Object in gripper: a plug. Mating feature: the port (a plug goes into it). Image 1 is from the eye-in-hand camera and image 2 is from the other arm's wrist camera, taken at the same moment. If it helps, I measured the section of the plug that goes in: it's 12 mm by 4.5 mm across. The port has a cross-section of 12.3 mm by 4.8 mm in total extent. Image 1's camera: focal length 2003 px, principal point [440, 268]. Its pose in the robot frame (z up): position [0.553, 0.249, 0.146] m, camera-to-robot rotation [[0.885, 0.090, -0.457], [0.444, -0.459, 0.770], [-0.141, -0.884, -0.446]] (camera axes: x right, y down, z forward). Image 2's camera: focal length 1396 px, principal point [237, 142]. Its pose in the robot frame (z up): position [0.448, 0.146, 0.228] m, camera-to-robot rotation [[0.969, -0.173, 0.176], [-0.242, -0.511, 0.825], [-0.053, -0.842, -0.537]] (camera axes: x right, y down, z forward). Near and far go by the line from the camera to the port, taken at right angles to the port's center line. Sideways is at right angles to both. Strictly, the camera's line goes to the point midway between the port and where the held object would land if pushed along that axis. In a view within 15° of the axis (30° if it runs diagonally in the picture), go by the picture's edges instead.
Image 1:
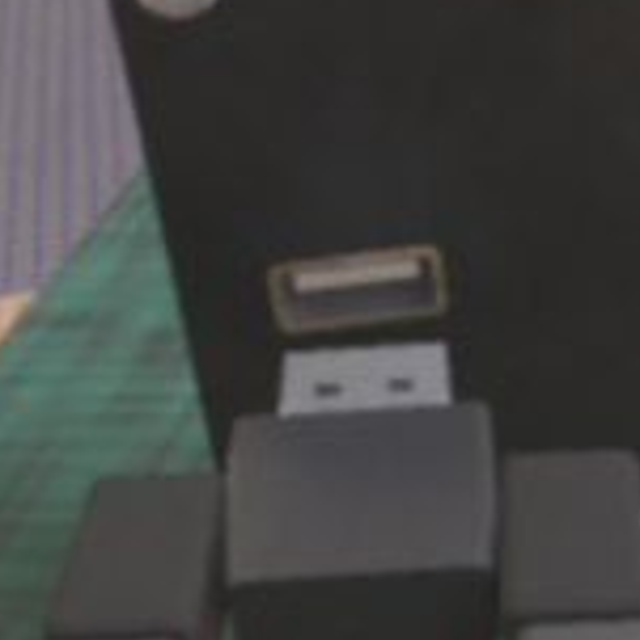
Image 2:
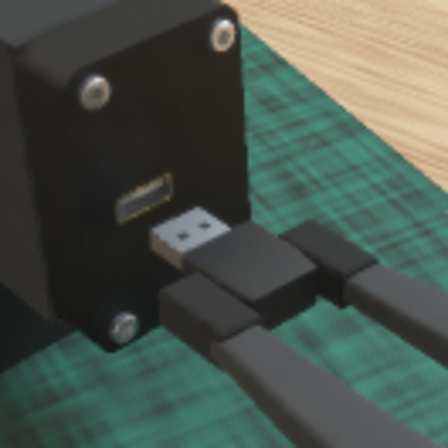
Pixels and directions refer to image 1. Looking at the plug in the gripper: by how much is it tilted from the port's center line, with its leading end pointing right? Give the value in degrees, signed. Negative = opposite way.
-2
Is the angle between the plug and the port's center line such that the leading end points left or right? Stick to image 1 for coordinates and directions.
Left
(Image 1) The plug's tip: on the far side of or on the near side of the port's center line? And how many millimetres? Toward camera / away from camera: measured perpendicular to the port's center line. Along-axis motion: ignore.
Far side, 2.7 mm
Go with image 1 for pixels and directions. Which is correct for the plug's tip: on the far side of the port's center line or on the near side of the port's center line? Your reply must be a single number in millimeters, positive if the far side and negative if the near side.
2.7
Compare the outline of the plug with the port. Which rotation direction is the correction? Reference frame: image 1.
Counterclockwise
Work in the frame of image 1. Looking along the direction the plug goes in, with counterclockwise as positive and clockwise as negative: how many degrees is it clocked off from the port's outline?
-4°
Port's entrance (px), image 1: [358, 289]
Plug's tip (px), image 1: [366, 373]
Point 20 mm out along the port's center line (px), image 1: [347, 421]
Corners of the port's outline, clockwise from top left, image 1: [275, 273], [431, 253], [439, 306], [286, 325]
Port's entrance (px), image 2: [144, 198]
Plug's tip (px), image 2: [174, 227]
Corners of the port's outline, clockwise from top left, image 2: [117, 201], [168, 175], [169, 195], [119, 221]
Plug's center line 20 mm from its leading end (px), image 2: [245, 276]
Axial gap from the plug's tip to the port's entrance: 8.4 mm
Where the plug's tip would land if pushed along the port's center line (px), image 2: [147, 209]
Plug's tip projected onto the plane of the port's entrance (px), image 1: [370, 320]
